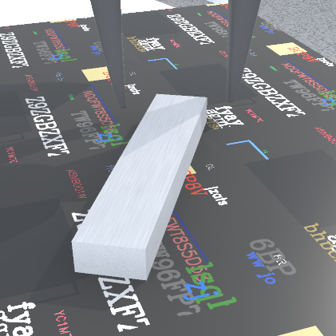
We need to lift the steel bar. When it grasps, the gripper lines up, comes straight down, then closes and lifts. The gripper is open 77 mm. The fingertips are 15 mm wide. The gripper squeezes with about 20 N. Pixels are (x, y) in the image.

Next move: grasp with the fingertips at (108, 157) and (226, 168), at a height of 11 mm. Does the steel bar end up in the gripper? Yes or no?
Yes
